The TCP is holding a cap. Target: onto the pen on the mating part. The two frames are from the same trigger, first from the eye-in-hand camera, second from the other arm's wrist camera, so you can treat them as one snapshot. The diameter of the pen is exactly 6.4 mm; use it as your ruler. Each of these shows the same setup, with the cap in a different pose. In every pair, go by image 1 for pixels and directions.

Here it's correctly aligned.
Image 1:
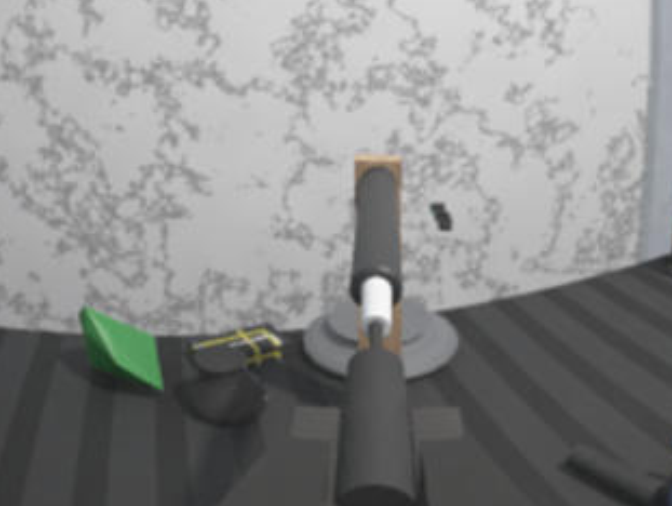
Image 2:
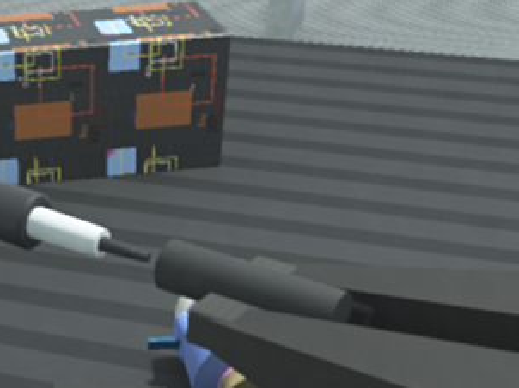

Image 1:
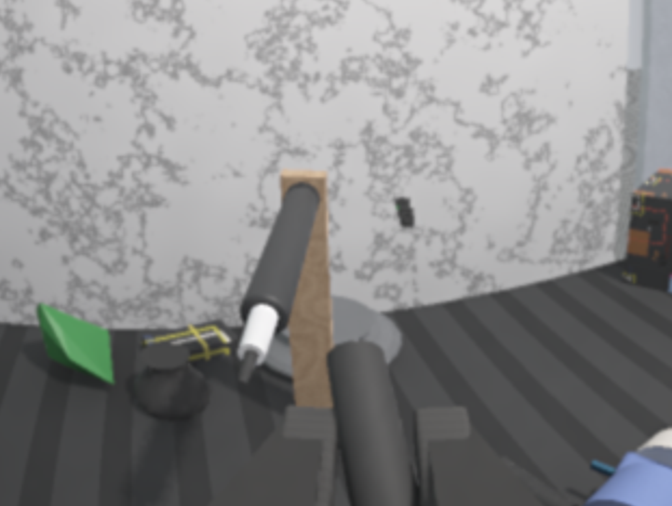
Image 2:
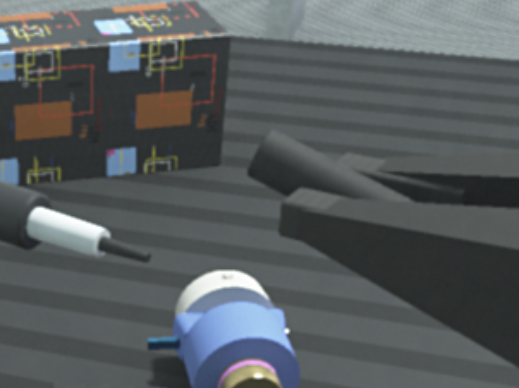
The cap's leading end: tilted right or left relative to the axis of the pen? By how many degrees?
Left, 13°
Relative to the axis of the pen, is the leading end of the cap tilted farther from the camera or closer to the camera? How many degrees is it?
Closer, 17°
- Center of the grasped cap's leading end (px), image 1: [354, 355]

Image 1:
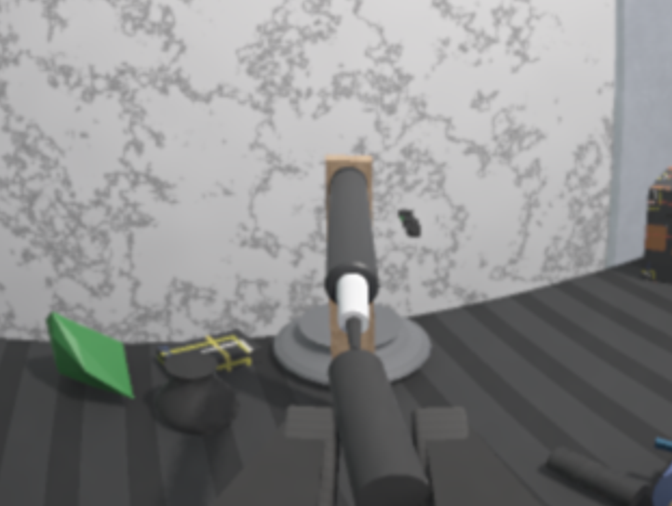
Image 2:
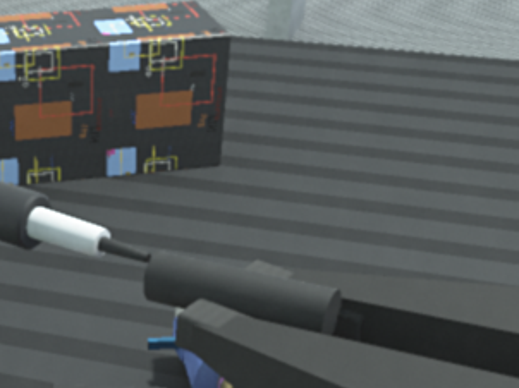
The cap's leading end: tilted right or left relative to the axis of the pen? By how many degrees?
Left, 6°
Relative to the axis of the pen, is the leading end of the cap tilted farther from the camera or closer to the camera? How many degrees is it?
Farther, 2°
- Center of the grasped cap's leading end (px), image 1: [355, 371]

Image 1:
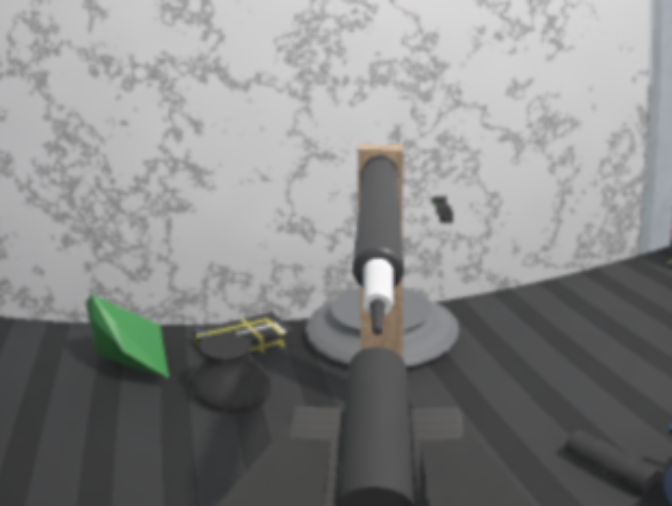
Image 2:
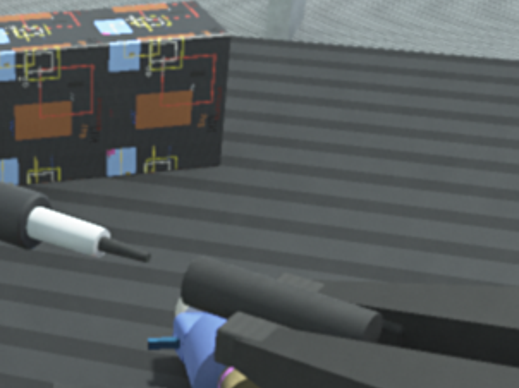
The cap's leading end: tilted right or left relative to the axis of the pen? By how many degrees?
0°
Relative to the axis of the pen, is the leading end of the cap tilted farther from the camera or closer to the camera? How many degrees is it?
Closer, 1°
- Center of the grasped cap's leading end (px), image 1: [377, 367]

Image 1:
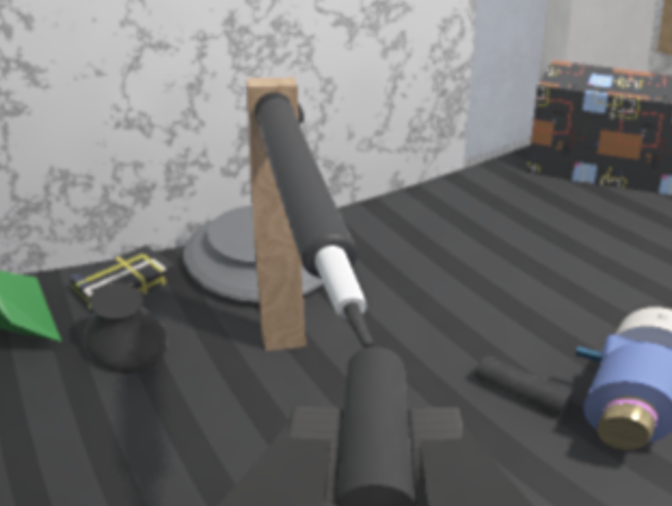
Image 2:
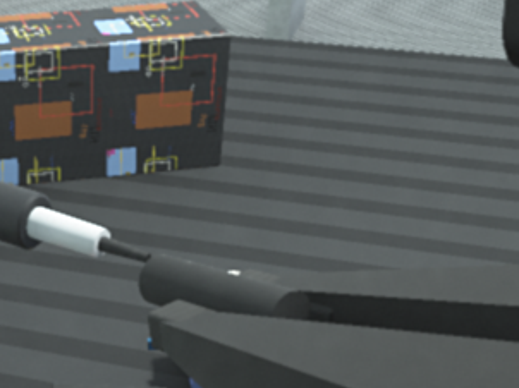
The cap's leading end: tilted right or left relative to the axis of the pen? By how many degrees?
Right, 13°
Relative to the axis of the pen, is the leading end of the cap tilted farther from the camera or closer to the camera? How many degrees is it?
Farther, 17°
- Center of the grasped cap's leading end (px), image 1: [375, 368]

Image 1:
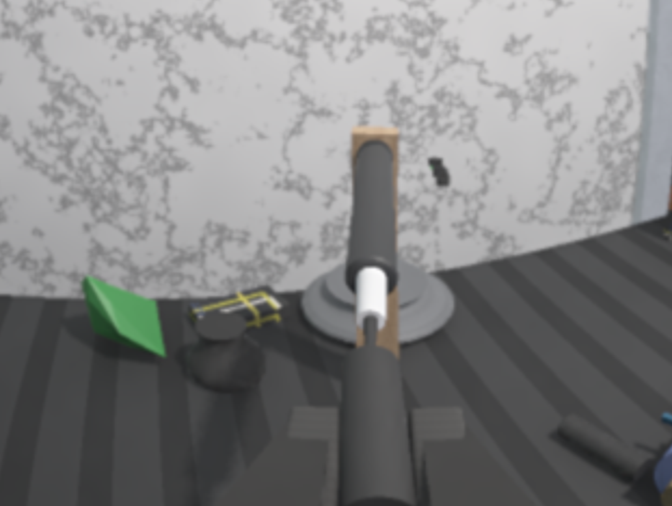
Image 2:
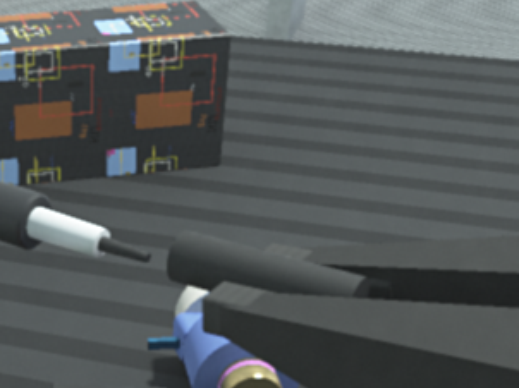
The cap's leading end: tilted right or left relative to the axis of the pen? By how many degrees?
Left, 2°
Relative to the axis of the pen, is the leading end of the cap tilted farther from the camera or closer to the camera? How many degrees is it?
Farther, 1°
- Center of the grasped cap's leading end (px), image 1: [370, 365]
